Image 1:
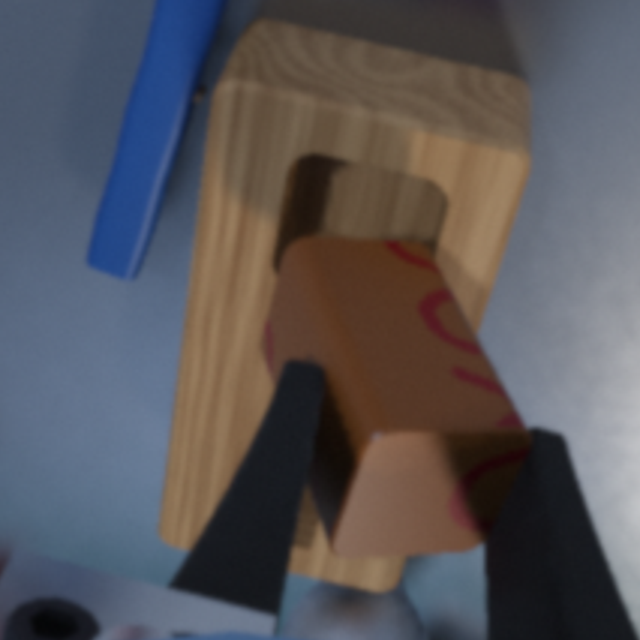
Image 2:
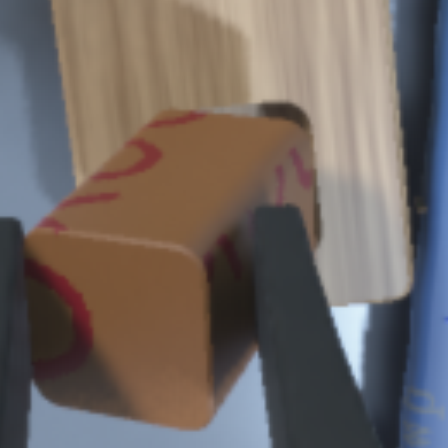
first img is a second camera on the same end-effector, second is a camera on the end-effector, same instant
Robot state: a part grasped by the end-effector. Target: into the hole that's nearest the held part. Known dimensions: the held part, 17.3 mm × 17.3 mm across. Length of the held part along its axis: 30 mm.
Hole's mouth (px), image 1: [357, 235]
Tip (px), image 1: [344, 301]
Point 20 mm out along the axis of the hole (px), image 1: [335, 338]
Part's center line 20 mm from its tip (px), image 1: [398, 422]
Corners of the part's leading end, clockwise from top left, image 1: [287, 233], [436, 240], [395, 360], [254, 359]
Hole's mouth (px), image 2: [231, 187]
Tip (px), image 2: [232, 192]
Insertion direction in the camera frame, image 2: [0.04, -0.20, 0.98]
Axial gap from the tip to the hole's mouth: 9.0 mm
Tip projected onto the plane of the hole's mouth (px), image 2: [227, 161]
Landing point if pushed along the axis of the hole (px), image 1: [354, 256]
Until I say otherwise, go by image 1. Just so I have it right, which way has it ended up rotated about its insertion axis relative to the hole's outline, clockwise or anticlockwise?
Clockwise
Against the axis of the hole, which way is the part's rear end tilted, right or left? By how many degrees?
23° right
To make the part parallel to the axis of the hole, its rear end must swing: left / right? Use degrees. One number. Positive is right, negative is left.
-23
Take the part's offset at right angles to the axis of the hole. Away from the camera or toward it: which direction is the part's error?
Away from the camera.
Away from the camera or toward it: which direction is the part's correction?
Toward the camera.
